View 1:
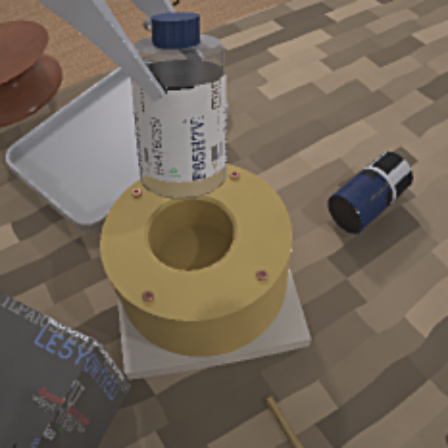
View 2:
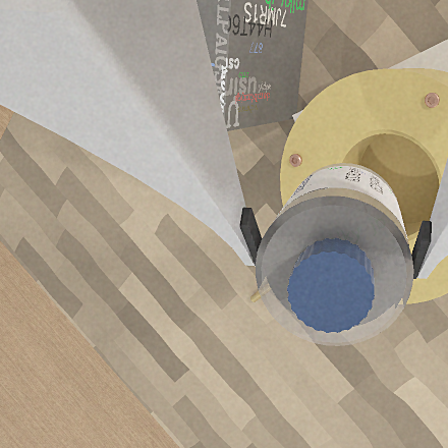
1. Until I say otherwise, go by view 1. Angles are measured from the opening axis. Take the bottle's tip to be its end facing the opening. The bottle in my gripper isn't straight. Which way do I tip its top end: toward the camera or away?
Toward the camera.
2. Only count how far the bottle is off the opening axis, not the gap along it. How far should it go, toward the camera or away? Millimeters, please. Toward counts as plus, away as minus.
-1.3 mm
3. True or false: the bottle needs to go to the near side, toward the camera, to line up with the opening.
False
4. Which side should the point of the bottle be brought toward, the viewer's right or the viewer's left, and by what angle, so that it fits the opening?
The viewer's right, 6°
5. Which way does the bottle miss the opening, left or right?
right
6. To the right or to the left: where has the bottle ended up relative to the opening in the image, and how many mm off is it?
To the right, 1.2 mm
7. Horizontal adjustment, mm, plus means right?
-1.2 mm
